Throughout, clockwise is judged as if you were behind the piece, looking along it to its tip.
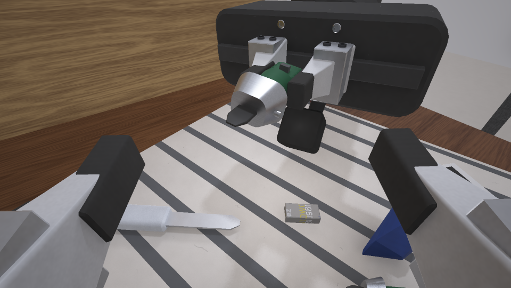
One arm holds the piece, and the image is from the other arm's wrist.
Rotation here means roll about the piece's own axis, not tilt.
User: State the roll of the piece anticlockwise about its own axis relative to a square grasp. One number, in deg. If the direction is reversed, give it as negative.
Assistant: 11
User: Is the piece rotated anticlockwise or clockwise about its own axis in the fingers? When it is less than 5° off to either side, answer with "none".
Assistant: Anticlockwise
